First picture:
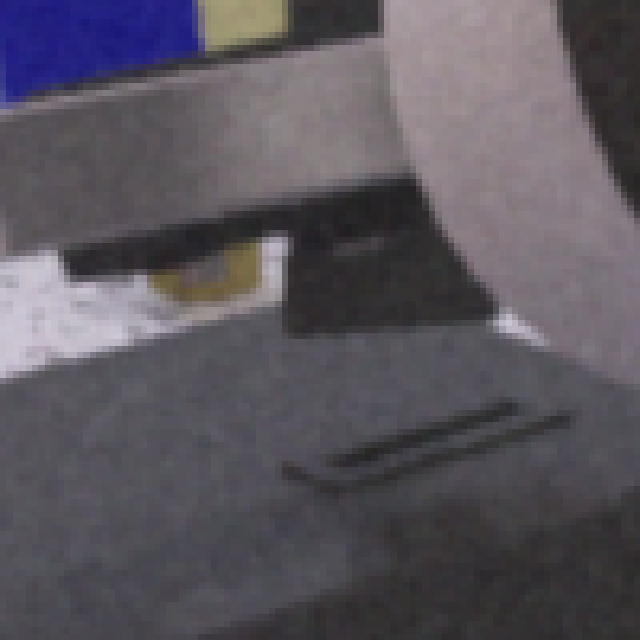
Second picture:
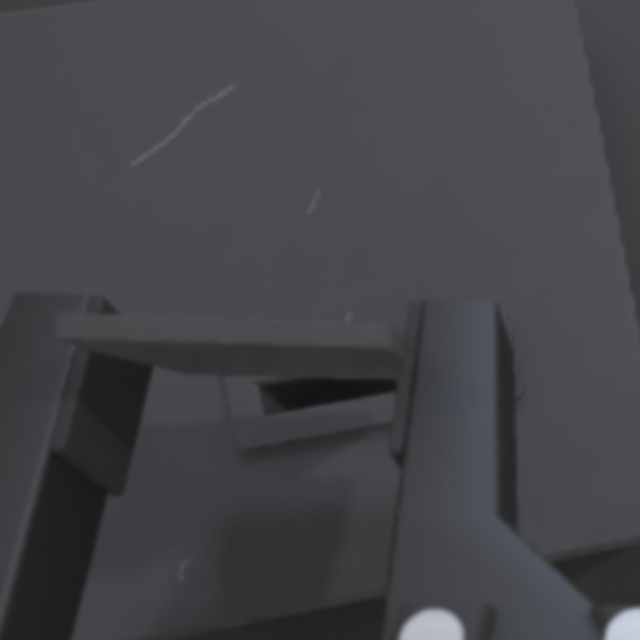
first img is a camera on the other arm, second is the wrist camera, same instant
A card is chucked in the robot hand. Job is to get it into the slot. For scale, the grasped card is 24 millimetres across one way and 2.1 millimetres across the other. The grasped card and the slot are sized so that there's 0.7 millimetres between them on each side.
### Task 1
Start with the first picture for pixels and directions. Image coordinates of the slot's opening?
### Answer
(428, 433)

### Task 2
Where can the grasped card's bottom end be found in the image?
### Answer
(393, 327)

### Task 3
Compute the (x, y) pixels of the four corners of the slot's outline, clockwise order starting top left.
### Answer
(321, 458), (509, 400), (531, 408), (342, 468)

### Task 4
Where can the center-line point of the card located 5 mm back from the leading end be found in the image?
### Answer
(395, 277)

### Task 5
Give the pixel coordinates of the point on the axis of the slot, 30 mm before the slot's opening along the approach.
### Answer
(411, 134)

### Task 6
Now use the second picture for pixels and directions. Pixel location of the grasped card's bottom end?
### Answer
(314, 367)

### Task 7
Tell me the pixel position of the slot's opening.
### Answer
(374, 379)

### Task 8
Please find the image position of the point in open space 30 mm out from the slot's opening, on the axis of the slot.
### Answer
(286, 348)

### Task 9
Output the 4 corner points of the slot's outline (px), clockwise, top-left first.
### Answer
(257, 385), (484, 344), (489, 374), (262, 416)

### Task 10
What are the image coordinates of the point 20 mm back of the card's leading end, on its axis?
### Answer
(265, 347)

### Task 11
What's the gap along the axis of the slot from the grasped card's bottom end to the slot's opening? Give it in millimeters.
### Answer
11.6 mm

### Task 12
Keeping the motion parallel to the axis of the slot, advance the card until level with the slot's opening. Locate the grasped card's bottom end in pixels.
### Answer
(346, 378)

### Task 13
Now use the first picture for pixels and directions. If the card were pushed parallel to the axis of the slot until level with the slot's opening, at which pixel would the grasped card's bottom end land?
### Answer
(400, 438)

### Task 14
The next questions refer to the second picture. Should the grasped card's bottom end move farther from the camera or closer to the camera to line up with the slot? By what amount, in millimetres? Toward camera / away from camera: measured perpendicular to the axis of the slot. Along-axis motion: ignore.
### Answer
3.0 mm closer

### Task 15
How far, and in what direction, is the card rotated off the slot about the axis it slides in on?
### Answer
11.6 degrees clockwise

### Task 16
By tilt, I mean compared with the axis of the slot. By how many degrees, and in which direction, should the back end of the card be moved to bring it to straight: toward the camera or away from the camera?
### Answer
5.4°, away from the camera

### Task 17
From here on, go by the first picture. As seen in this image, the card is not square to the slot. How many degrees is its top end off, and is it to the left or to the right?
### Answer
5.2 degrees, to the right

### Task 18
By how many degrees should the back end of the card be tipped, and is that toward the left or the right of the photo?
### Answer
5.2°, toward the left.
